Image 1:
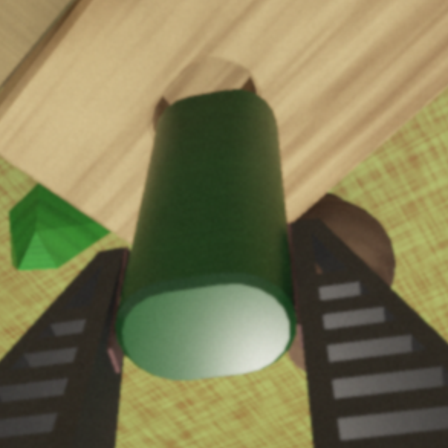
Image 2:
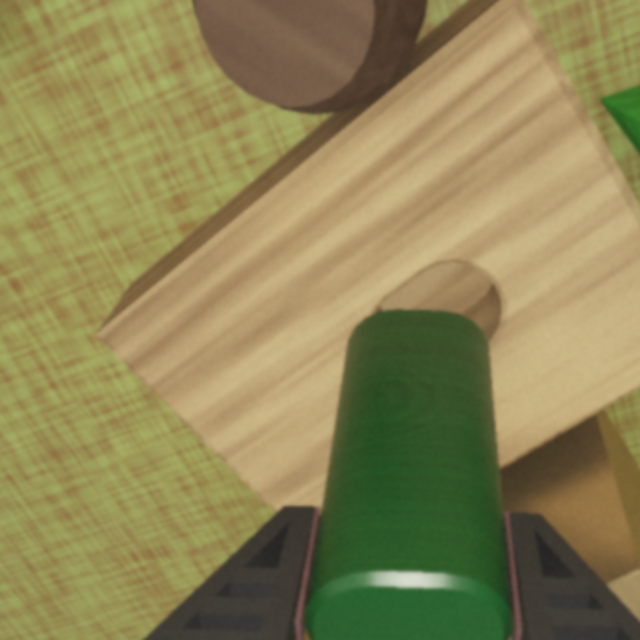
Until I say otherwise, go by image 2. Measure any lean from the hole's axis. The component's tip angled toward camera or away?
toward
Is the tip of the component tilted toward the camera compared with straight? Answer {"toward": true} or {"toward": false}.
{"toward": true}
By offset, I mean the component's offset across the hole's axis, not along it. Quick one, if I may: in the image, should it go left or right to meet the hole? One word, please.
right
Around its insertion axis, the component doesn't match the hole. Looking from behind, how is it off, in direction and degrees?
Clockwise by 38°
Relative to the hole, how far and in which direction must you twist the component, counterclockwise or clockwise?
Twist it 38° counterclockwise.
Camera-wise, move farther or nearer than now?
Nearer
